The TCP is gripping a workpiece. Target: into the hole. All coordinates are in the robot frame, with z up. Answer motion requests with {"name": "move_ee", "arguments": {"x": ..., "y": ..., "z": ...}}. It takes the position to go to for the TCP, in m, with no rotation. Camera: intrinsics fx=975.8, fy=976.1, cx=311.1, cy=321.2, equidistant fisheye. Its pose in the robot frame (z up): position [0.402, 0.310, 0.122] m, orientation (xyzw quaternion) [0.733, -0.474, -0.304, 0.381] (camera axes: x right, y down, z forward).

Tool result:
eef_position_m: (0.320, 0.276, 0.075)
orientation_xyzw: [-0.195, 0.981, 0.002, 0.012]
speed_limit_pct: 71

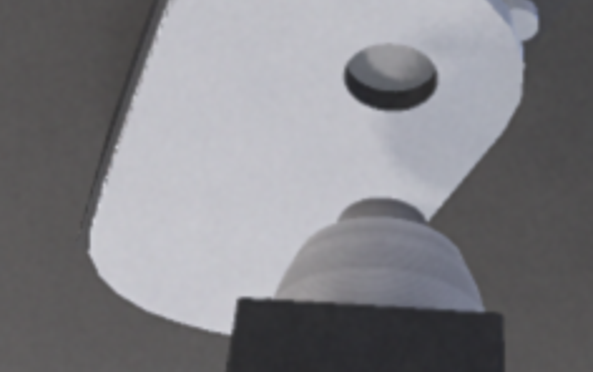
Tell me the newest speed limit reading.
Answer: 71%
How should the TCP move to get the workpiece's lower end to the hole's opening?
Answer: {"name": "move_ee", "arguments": {"x": 0.327, "y": 0.279, "z": 0.059}}
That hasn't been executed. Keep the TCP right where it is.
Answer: {"name": "move_ee", "arguments": {"x": 0.320, "y": 0.276, "z": 0.075}}
